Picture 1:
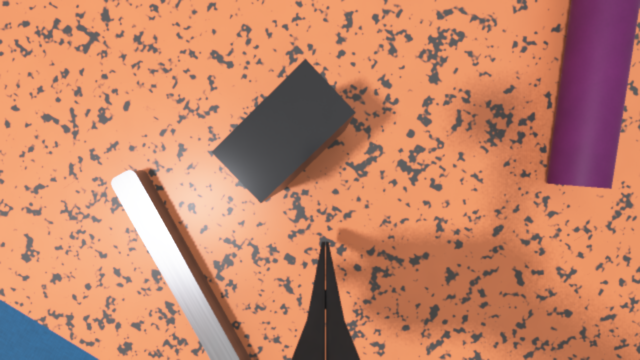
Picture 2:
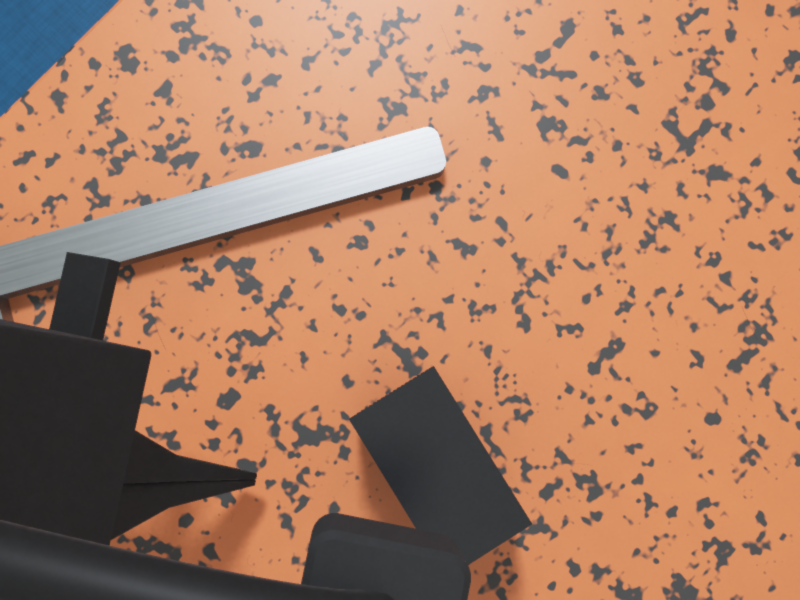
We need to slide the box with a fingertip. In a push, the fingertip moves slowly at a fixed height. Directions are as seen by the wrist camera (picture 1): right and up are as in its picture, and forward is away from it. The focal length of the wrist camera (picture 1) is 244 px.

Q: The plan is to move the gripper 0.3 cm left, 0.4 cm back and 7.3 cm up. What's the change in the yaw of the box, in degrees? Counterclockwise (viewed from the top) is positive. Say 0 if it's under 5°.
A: 22
